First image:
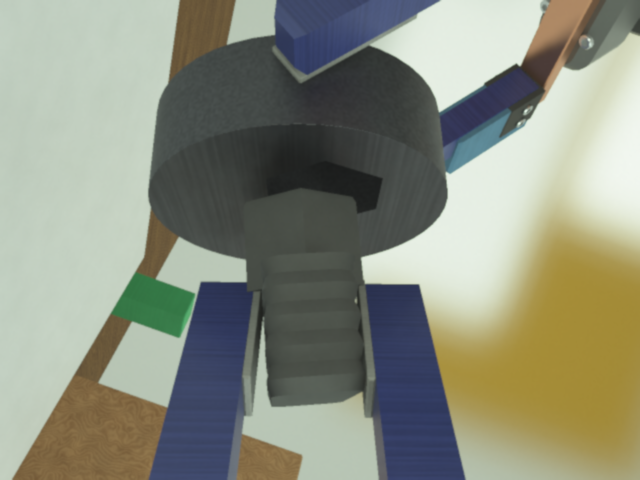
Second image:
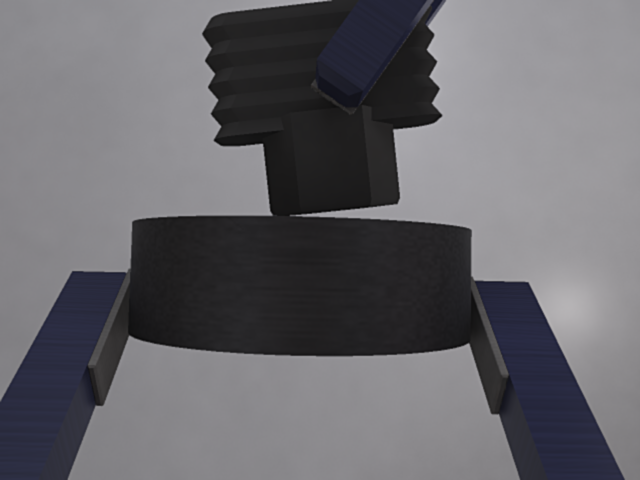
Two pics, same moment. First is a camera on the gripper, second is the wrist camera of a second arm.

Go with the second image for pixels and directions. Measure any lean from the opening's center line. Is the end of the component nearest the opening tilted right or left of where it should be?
right
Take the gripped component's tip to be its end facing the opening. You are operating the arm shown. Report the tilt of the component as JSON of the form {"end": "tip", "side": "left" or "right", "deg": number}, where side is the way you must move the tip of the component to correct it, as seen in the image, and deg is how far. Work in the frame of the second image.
{"end": "tip", "side": "left", "deg": 7}
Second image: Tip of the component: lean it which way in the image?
Left
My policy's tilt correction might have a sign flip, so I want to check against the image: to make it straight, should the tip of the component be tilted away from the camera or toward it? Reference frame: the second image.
The tip should be tilted toward the camera.
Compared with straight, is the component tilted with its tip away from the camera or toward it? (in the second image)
It's tilted with its tip away from the camera.
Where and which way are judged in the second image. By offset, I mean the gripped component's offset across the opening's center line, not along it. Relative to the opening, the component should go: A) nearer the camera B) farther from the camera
A
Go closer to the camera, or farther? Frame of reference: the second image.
Closer.
